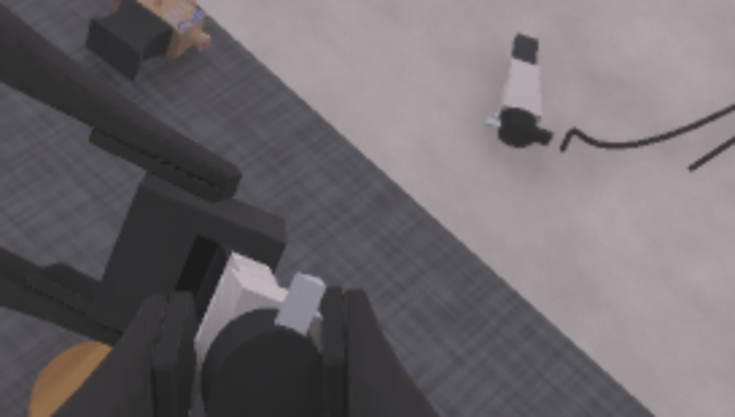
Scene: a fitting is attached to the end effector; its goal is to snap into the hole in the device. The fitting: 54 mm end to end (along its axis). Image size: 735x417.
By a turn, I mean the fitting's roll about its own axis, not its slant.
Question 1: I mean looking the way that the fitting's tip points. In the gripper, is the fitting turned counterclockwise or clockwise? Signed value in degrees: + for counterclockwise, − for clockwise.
-25

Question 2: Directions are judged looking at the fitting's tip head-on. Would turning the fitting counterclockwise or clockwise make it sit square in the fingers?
clockwise

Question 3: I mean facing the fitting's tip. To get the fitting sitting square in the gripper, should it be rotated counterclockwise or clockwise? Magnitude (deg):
clockwise, 25°

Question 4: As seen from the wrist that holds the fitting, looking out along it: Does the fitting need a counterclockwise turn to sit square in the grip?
yes

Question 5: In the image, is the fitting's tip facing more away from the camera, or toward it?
away
